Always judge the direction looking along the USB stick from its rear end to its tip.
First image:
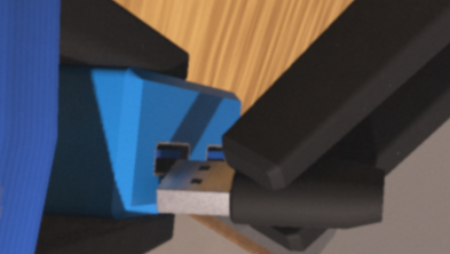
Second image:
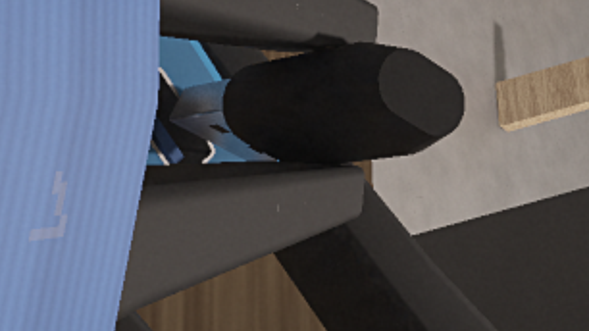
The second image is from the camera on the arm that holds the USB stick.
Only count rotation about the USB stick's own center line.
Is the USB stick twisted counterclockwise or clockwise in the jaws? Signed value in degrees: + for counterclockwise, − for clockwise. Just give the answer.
-26

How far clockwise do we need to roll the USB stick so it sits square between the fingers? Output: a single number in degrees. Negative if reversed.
-26
